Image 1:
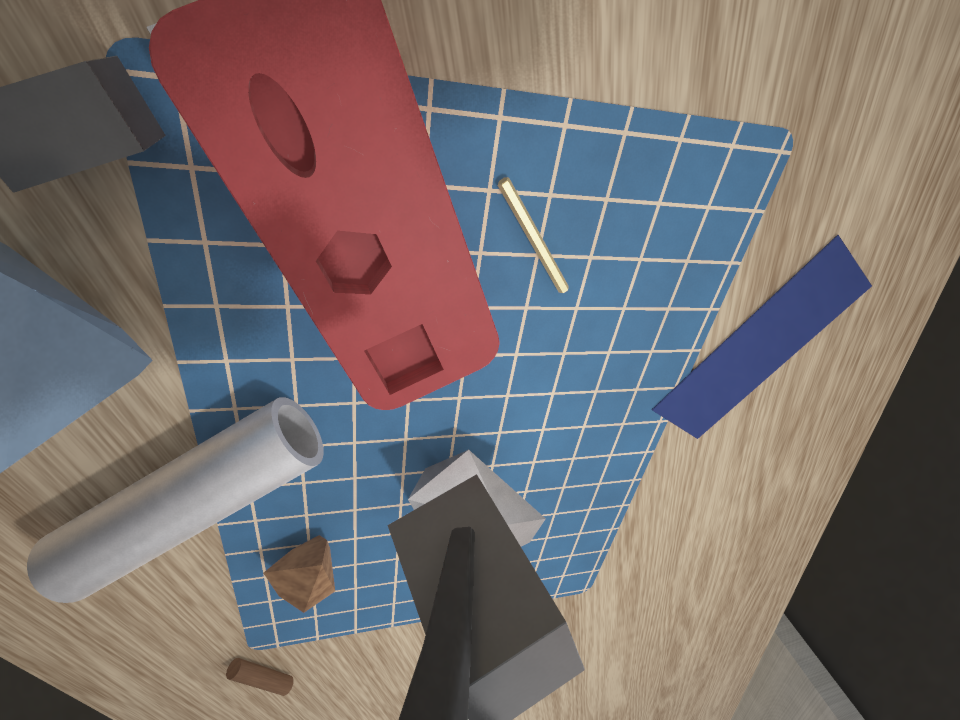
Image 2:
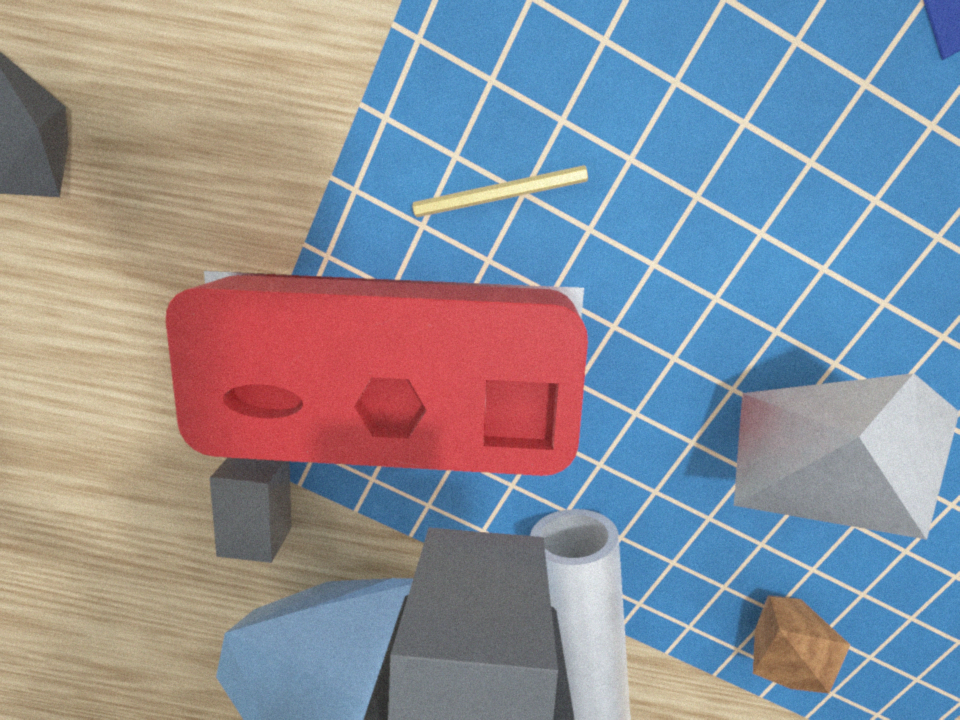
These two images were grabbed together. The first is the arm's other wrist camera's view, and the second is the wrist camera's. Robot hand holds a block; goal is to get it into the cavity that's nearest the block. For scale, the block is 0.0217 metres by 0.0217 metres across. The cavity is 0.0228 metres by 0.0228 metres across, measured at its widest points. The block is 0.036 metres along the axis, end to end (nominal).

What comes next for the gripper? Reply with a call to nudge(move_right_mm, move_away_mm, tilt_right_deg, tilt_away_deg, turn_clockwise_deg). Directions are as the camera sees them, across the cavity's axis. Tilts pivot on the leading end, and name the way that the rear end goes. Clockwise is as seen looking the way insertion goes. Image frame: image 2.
nudge(7.9, -3.2, 0, 6, -1)

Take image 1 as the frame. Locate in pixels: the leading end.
(448, 525)

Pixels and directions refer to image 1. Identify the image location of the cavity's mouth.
(405, 360)

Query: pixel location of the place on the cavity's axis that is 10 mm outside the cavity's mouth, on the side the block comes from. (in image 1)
(411, 375)

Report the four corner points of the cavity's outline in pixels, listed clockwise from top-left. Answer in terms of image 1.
(363, 350), (422, 323), (443, 369), (389, 395)

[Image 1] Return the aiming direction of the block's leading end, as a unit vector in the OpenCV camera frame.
[-0.41, -0.48, 0.78]

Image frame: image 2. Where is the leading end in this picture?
(482, 584)

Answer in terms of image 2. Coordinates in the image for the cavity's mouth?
(520, 415)

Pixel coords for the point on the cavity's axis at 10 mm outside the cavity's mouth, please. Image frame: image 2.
(520, 427)

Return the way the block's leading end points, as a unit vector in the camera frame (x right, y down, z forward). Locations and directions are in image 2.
[0.05, -0.18, 0.98]

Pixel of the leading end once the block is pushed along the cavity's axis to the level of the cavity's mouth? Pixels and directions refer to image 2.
(495, 424)

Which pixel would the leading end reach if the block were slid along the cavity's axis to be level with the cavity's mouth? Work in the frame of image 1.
(388, 348)
